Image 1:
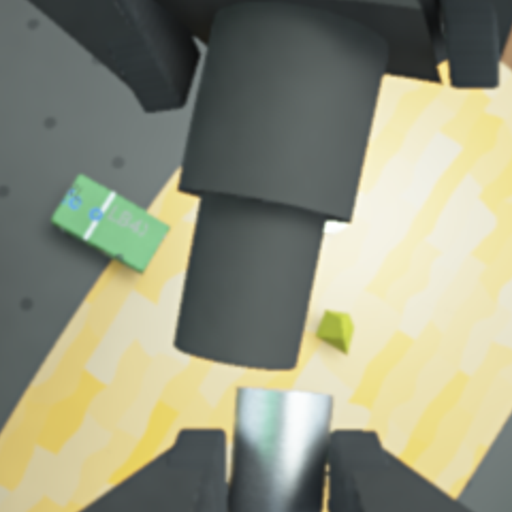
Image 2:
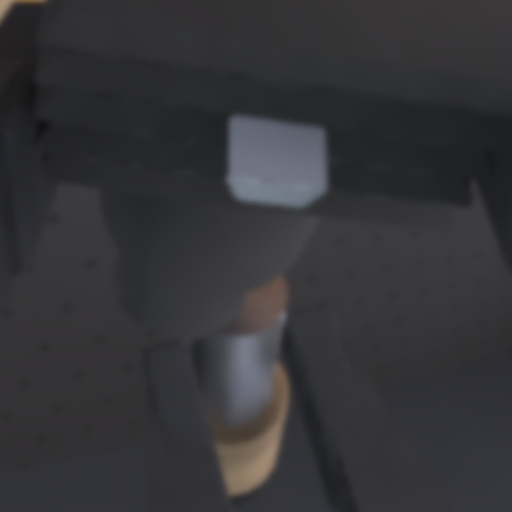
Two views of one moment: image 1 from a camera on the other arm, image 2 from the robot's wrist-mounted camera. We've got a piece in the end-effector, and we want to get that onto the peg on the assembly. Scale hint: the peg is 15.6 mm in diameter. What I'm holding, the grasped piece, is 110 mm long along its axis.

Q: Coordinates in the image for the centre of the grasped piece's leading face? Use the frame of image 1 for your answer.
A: x=234, y=356
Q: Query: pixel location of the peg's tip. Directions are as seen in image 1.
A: x=285, y=390
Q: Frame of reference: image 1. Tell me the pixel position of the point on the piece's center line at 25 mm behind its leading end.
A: x=264, y=202
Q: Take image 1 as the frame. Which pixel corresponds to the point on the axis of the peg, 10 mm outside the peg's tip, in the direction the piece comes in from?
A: x=290, y=327
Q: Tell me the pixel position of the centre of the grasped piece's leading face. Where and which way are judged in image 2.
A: x=180, y=277
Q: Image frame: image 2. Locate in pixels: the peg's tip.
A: x=236, y=292
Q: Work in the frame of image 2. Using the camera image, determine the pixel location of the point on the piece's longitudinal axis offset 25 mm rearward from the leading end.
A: x=208, y=195
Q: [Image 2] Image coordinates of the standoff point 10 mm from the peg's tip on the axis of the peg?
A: x=240, y=257
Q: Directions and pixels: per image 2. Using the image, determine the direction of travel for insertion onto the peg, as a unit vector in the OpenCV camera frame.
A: [-0.10, 0.68, 0.73]
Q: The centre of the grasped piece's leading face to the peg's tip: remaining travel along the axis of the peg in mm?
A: 4.7 mm
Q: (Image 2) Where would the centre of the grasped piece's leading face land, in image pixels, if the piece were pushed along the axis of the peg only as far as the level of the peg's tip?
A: x=180, y=293
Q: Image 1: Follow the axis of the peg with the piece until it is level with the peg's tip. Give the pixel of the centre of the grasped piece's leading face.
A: x=232, y=385
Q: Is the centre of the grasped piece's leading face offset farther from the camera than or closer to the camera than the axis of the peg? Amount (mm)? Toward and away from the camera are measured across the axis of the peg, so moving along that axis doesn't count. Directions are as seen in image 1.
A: 2.0 mm farther
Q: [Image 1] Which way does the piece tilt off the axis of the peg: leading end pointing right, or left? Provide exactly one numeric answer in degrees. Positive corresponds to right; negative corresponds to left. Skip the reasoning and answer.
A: -6
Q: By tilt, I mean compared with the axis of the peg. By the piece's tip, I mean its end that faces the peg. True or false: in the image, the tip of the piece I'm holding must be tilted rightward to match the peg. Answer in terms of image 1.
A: True
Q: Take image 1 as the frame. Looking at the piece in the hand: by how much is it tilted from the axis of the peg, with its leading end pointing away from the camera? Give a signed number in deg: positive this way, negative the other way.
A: 9
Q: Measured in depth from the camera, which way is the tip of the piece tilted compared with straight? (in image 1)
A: Away from the camera
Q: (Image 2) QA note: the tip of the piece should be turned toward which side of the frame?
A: Right
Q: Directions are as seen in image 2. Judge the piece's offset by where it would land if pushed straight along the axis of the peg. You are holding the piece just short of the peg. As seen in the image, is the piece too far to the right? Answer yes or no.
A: No
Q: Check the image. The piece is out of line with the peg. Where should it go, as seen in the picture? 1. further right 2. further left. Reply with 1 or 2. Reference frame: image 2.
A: 1
